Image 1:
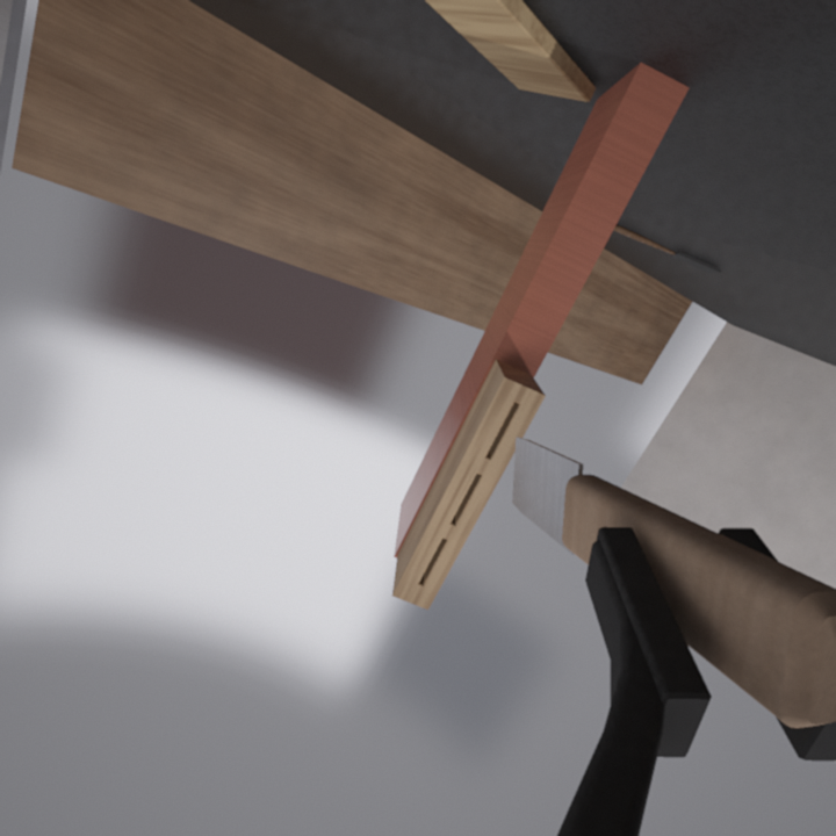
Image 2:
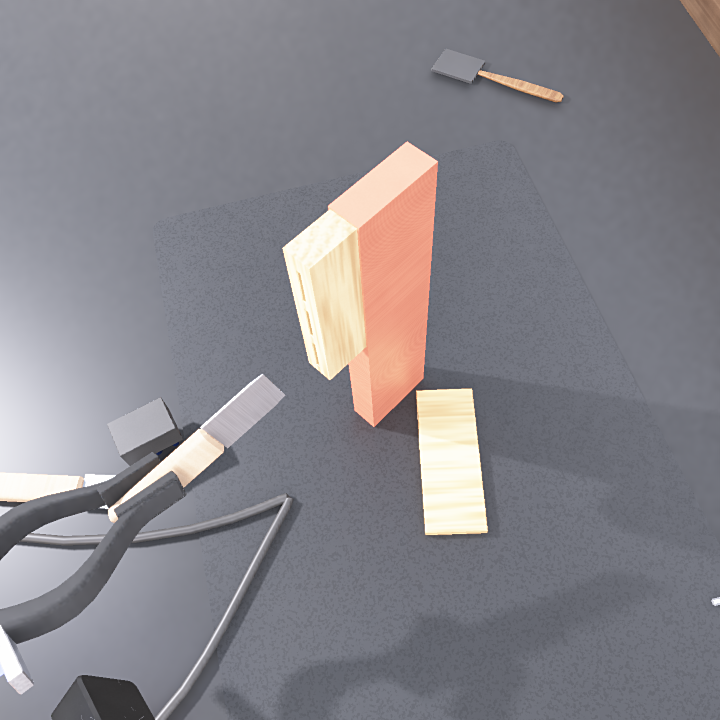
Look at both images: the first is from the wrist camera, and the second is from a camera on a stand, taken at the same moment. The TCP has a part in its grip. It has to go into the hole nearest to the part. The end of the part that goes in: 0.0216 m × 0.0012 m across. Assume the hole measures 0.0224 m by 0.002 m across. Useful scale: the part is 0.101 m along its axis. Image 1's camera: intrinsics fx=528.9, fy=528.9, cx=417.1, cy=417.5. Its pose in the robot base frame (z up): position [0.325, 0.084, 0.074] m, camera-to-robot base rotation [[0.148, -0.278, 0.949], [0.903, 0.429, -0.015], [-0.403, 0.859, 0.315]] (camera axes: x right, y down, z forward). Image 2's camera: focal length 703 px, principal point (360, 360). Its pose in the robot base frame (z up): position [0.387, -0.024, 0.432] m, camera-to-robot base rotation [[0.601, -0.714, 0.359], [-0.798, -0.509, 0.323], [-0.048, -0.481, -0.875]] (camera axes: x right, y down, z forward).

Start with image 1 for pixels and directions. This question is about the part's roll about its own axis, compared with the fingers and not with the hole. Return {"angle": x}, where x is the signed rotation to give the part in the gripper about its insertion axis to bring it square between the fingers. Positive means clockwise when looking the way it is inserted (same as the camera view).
{"angle": -2}

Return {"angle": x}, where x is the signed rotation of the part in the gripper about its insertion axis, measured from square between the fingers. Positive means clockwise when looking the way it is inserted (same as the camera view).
{"angle": 2}

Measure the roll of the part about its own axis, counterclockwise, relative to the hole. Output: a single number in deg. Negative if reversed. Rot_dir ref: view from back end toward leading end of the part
21

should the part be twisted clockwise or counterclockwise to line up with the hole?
clockwise

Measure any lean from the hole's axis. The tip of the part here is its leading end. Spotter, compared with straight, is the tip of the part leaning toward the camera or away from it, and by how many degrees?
Away from the camera, 6°

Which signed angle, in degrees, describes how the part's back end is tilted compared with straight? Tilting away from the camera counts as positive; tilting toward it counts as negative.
-6°

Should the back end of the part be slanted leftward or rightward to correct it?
It should be slanted leftward.

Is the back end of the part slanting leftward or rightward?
It slants rightward.

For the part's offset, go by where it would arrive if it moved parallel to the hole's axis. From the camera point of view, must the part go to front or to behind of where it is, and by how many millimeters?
To front, 2.9 mm

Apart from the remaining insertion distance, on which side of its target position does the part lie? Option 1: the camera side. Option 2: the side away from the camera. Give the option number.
2
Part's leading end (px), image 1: (514, 470)
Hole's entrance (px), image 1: (502, 431)
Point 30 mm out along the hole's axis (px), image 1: (514, 466)
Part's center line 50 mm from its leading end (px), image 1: (602, 525)
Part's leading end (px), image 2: (274, 384)
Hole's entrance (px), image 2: (315, 354)
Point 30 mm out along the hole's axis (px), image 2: (271, 394)
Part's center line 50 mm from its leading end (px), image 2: (197, 452)
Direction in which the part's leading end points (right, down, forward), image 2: [0.75, -0.67, 0.02]
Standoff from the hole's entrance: 26.2 mm
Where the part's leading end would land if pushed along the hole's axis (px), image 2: (312, 350)
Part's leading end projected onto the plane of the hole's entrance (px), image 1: (504, 438)
